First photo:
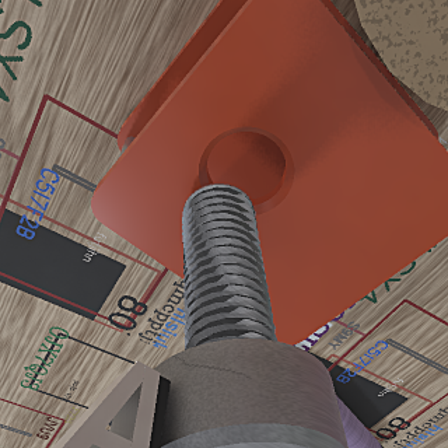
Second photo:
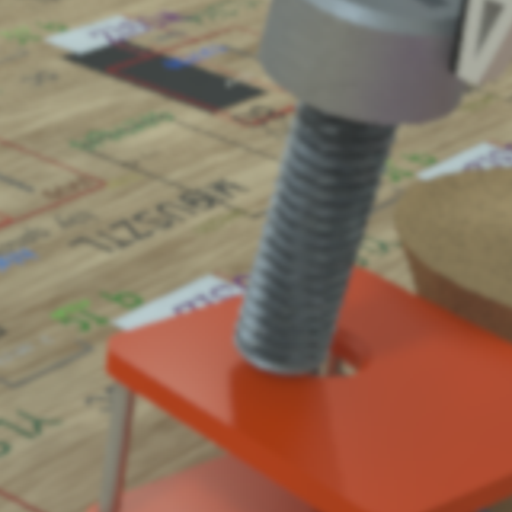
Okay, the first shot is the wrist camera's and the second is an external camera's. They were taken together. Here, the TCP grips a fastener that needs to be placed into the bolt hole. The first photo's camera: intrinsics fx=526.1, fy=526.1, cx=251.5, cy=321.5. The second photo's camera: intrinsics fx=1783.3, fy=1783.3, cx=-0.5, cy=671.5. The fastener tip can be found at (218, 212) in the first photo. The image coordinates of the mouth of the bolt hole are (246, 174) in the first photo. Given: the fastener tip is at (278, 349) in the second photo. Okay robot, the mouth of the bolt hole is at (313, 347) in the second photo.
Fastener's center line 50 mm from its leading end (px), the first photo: (232, 358)
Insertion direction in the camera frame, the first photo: [-0.02, -0.67, 0.74]
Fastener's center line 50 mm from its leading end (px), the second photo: (344, 126)
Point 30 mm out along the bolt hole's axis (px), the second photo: (340, 213)
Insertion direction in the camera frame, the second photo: [-0.07, 0.79, 0.61]
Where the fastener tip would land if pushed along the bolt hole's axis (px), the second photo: (275, 363)
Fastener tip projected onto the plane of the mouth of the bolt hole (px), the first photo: (218, 206)
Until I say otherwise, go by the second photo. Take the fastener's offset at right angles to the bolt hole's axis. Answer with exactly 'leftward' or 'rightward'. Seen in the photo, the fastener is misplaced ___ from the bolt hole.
leftward
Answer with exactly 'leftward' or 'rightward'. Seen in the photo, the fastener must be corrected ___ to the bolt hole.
rightward
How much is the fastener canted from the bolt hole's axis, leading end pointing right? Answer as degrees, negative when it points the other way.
-5
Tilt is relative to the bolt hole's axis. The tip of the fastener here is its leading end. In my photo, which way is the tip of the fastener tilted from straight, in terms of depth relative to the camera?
Away from the camera
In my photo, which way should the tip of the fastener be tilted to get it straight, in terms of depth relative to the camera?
Toward the camera
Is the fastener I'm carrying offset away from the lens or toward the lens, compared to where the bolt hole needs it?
It's offset toward the lens.
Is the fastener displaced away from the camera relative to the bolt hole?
No
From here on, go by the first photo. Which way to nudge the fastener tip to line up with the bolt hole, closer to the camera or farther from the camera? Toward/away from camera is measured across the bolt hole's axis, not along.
Closer
